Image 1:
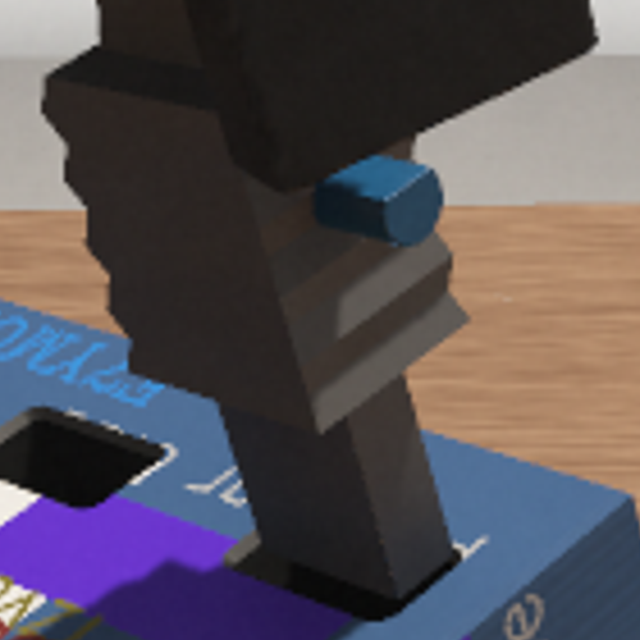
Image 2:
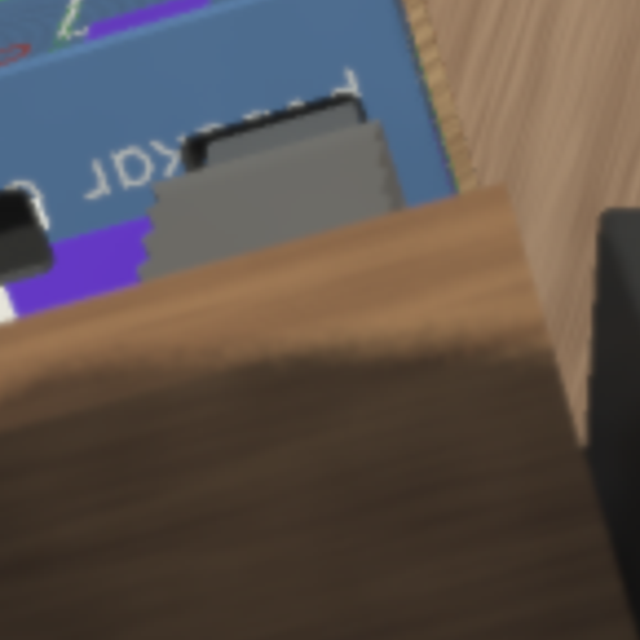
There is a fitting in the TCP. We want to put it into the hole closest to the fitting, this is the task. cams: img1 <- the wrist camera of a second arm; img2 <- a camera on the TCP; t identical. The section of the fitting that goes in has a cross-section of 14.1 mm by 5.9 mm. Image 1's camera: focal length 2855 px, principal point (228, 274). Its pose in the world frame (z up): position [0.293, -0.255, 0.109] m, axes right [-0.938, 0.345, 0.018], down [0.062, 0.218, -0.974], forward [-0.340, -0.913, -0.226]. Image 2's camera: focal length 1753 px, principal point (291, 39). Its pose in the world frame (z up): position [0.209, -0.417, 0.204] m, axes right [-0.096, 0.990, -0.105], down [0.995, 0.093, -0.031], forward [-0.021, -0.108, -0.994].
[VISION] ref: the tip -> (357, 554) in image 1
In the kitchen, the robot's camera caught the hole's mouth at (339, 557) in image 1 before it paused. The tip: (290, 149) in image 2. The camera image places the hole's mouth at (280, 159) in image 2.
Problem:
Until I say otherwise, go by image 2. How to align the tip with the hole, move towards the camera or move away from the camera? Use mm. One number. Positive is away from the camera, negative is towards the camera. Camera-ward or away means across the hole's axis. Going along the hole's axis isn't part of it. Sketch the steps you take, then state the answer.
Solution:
Image 2: tip at (290, 149), hole at (280, 159)
Image 1: tip at (357, 554), hole at (339, 557)
Let g be the gap along the axis, d the offset away from image 2's camera, and s the offset to the right in image 2
s ≈ 0.9 mm
In image 2 it looks -0.9 mm out along the axis: 0.39 g + 0.92 d - 0.01 s = -0.9
In image 1 it looks -0.1 mm out along the axis: 0.84 g - 0.18 d - 0.51 s = -0.1
Solving: g = 0.2 mm, d = -1.1 mm
Final answer: +1.1
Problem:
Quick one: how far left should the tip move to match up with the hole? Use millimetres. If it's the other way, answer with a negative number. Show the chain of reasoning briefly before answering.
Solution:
Tip at (290, 149), hole at (280, 159)
Gap along the axis ≈ 0.2 mm
Pushed straight in, it lands at (290, 148)
Its miss has a component of 9.9 px right
Scale that way ≈ 10.82 px/mm
Offset = 9.9 / 10.82 = 0.9 mm
Final answer: +0.9
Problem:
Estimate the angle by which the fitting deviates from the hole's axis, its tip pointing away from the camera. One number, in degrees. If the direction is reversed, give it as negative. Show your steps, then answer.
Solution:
If it were straight, the fitting would be seen about 23° from end-on
It's seen about 23° from end-on
Its rear end leans 23 - 23 = 0°
Final answer: 0
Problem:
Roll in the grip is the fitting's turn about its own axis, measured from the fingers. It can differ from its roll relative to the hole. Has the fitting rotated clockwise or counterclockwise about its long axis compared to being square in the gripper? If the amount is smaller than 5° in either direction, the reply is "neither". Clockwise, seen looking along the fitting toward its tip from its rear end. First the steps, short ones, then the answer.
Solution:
Across its tip, its midline runs from (221, 168) to (360, 129)
Square in the fingers, that would run from (218, 149) to (363, 149)
So it's rolled about 17° counterclockwise
Final answer: counterclockwise
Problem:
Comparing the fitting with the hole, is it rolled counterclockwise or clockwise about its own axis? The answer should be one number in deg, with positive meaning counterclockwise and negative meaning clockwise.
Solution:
0
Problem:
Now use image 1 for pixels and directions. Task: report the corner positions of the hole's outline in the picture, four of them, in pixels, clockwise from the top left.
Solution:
(226, 558), (300, 501), (456, 556), (381, 617)
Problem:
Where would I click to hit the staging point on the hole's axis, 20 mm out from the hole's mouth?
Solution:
(268, 321)
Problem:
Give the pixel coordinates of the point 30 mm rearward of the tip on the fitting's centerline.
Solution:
(249, 189)
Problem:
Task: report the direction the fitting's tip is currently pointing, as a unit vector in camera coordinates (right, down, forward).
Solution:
[0.26, 0.85, 0.45]
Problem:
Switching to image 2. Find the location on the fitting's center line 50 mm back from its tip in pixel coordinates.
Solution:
(292, 445)
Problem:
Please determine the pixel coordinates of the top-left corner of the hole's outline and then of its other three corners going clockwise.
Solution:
(185, 145), (352, 97), (376, 173), (211, 219)
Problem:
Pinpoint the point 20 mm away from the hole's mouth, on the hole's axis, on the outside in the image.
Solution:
(280, 255)
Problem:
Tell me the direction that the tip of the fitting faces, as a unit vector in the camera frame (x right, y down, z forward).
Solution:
[0.00, -0.33, 0.94]
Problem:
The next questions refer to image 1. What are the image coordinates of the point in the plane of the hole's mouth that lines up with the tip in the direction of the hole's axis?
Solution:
(358, 556)
